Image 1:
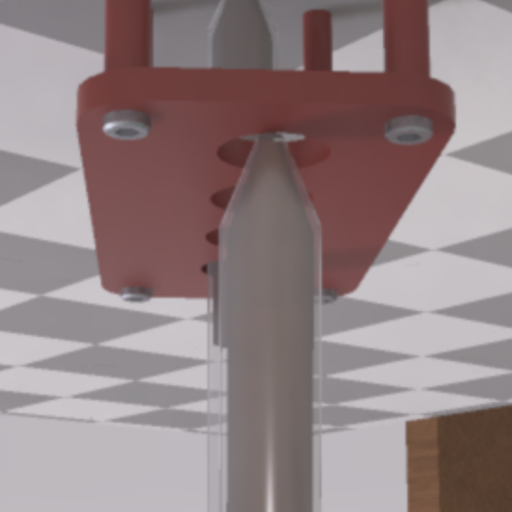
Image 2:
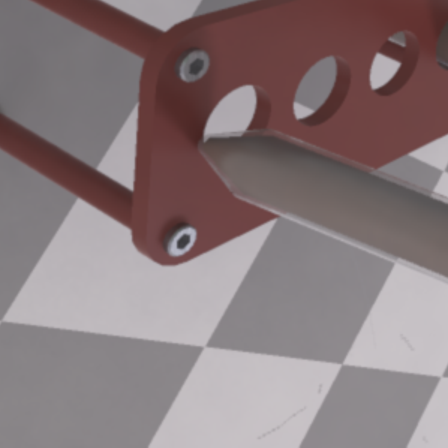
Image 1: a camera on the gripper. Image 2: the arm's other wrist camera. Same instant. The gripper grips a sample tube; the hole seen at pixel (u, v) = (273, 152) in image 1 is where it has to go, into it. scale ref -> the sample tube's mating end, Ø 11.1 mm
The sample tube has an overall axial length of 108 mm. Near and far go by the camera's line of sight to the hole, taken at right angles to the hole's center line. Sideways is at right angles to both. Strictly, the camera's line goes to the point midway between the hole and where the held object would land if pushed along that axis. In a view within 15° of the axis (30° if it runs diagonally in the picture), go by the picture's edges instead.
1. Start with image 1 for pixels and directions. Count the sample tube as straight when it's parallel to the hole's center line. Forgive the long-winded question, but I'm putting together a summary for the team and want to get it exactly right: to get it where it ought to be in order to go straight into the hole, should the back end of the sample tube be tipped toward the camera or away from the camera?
Toward
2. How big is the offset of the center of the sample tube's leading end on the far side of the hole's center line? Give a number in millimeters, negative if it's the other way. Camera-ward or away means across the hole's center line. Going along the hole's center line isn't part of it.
-6.7
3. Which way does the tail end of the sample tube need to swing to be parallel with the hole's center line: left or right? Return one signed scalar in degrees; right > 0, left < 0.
1
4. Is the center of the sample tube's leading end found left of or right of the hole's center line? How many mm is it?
left, 0.3 mm
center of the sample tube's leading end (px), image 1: (270, 135)
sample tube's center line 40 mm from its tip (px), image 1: (269, 502)
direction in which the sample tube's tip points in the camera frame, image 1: [0.00, -1.00, 0.02]
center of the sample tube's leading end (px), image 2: (204, 142)
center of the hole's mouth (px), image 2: (238, 123)
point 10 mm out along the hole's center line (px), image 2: (282, 146)
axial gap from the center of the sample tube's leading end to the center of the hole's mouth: 0.3 mm
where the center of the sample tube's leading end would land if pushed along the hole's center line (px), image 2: (202, 142)
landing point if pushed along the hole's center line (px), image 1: (270, 132)
